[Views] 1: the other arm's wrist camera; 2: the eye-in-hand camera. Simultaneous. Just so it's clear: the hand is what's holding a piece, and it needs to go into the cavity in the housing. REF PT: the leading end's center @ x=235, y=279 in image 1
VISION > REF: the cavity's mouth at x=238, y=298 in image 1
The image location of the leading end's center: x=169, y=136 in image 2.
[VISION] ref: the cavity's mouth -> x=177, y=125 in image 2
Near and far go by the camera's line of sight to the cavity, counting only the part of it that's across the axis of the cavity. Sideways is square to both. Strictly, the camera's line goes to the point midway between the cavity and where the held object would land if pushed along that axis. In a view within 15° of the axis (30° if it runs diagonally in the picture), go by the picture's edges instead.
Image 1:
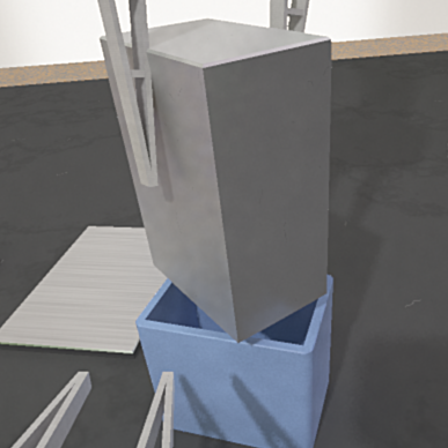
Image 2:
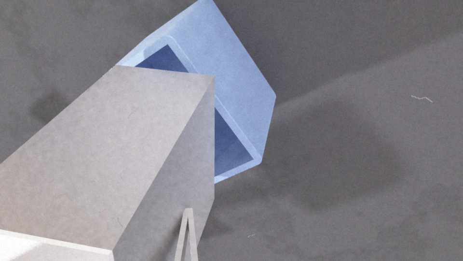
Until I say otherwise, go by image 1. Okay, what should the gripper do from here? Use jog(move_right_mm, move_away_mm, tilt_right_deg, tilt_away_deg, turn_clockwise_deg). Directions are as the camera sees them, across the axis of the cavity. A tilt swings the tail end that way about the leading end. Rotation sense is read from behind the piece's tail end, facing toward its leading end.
jog(0.4, 0.2, 1, 0, -36)
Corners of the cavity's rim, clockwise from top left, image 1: x=187, y=261, x=324, y=278, x=303, y=345, x=144, y=319
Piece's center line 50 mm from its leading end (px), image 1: x=218, y=141
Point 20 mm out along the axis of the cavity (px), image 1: x=233, y=252
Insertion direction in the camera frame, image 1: [0.05, 0.80, 0.59]
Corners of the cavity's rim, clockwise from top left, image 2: x=99, y=90, x=167, y=44, x=253, y=159, x=185, y=190
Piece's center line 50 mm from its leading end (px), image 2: x=109, y=232
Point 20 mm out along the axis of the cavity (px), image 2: x=160, y=154
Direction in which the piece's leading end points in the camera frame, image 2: [0.20, -0.52, 0.83]
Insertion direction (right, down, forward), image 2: [0.19, -0.52, 0.83]
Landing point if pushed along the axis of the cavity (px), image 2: x=176, y=124
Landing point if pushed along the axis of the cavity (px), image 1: x=237, y=298
